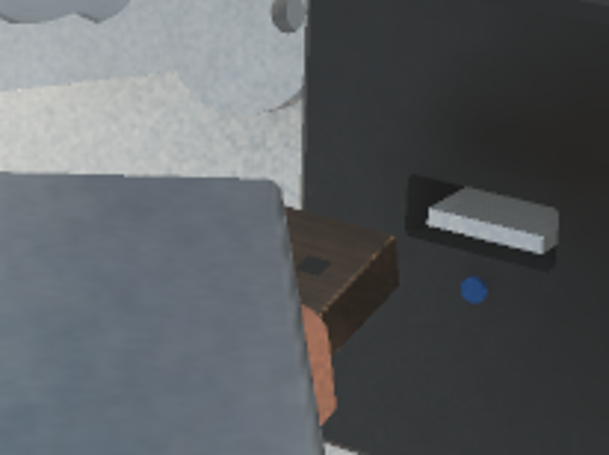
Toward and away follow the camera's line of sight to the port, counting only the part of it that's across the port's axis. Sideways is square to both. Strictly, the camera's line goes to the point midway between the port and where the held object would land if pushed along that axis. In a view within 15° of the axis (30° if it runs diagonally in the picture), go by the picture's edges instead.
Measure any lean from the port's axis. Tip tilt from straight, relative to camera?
9° toward the camera.

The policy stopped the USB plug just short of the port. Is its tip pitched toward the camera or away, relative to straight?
Its tip is pitched toward the camera.

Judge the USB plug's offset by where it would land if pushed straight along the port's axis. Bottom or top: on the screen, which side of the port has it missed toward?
top

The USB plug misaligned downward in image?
No

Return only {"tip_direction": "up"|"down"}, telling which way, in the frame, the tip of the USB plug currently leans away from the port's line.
{"tip_direction": "up"}

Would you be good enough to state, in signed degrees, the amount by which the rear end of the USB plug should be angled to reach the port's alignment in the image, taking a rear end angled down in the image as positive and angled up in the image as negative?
-11°

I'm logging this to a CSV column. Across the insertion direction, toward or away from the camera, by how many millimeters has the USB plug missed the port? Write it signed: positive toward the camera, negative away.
-5.1
